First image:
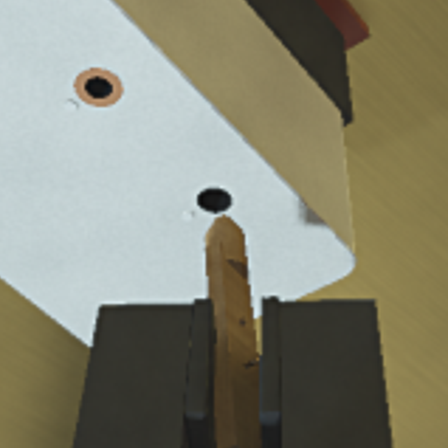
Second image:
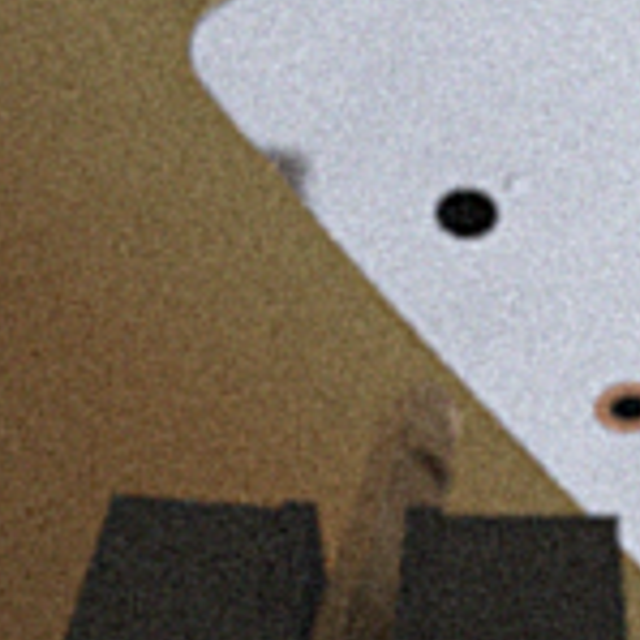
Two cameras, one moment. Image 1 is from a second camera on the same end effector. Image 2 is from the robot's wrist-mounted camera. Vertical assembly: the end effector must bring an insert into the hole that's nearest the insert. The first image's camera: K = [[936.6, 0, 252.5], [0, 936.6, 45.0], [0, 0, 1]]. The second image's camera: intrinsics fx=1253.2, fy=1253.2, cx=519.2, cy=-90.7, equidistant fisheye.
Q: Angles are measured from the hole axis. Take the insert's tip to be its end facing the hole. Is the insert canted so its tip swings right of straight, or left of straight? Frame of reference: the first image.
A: Left
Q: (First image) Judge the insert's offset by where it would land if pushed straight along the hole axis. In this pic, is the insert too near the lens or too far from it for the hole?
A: Too near
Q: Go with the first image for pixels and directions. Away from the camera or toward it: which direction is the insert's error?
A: Toward the camera.
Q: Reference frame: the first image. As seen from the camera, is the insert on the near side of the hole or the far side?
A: near
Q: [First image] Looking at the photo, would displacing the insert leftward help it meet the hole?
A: Yes
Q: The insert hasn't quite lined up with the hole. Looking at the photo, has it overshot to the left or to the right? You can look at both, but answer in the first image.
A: It has overshot to the right.
